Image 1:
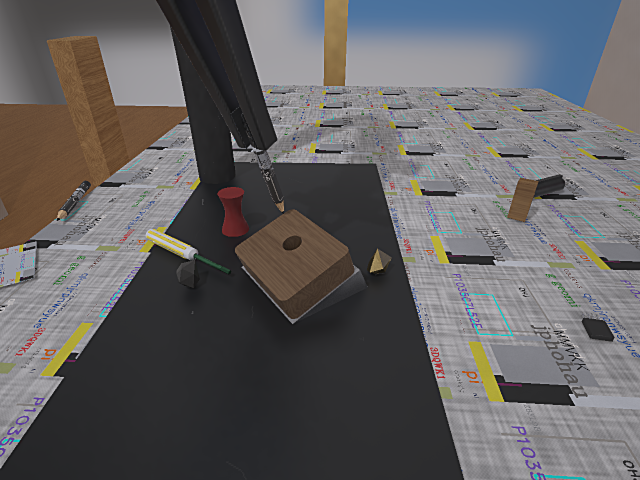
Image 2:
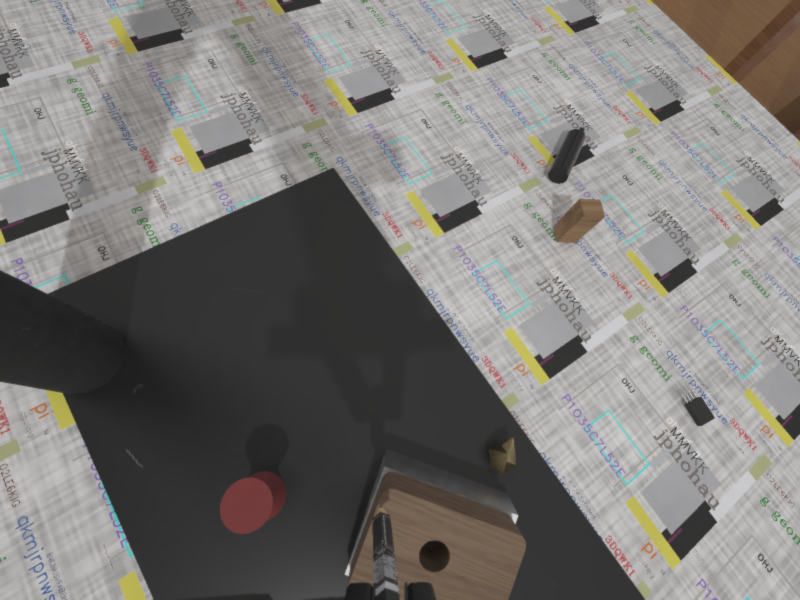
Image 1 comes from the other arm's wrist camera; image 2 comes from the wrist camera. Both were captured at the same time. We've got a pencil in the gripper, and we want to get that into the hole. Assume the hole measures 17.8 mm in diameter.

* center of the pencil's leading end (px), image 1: [283, 213]
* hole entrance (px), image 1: [292, 242]
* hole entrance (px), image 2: [434, 556]
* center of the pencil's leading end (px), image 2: [380, 506]
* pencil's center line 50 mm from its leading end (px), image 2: [384, 560]
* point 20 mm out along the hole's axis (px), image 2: [438, 579]
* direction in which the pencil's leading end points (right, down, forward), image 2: [-0.08, 0.05, 1.00]
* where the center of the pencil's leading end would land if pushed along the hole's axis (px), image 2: [380, 505]
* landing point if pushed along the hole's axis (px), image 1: [284, 214]

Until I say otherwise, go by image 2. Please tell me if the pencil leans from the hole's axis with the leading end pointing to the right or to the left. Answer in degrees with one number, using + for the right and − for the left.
-3.6

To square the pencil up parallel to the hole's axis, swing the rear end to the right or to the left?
left

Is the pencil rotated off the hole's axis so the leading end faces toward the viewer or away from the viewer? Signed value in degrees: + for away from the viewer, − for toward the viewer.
0.6

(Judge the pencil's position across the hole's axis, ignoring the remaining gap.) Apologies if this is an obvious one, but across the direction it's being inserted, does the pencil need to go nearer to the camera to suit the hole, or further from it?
further

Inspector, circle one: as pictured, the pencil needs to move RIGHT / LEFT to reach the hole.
Right

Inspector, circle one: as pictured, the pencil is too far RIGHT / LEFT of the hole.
Left

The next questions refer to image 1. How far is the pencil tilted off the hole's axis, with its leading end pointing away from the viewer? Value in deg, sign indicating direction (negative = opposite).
2.2

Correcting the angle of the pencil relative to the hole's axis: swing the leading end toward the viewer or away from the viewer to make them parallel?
toward

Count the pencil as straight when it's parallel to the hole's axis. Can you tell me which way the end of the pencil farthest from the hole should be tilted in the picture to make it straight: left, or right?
Left

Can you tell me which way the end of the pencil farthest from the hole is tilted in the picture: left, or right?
Right
